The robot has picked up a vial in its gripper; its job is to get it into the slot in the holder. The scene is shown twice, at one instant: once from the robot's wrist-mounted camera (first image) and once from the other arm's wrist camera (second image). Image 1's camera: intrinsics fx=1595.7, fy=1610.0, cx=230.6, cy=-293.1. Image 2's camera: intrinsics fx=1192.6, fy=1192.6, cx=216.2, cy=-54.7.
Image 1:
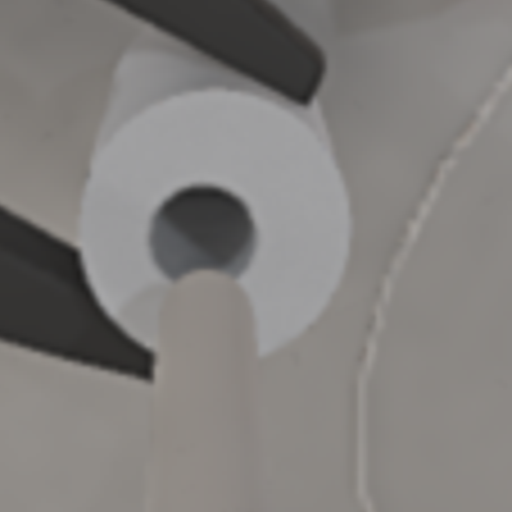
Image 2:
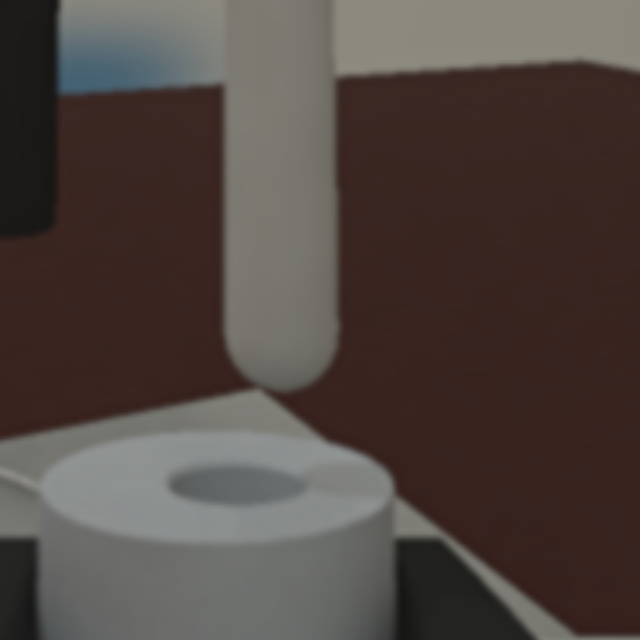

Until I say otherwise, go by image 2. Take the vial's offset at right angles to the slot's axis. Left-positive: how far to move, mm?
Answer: 4.8 mm
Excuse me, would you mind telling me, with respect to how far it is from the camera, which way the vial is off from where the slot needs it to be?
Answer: Too far from the camera
